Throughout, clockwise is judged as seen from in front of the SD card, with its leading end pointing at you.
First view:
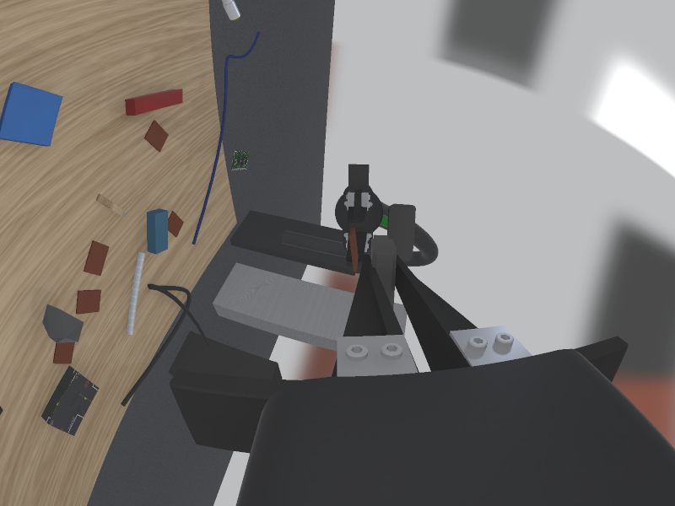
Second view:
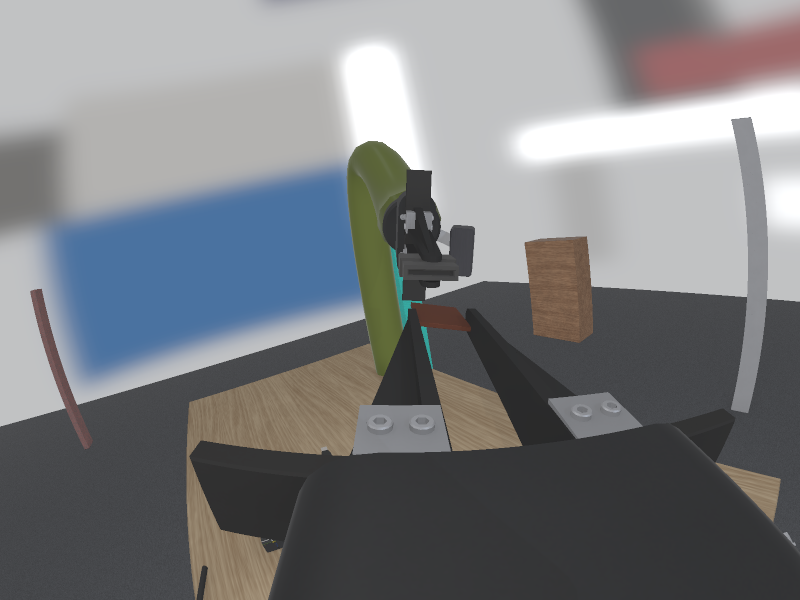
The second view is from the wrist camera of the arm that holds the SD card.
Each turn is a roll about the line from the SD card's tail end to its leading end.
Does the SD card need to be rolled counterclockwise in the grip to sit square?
no
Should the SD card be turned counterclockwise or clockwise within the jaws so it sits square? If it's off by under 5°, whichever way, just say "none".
clockwise
